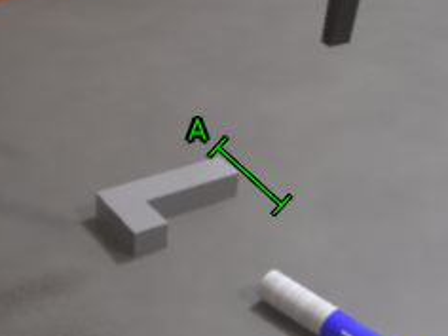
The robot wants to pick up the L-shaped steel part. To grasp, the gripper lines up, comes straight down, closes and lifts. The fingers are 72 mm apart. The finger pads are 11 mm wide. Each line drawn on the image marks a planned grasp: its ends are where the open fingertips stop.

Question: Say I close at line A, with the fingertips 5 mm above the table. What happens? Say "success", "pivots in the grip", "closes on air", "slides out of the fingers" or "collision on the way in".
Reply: closes on air
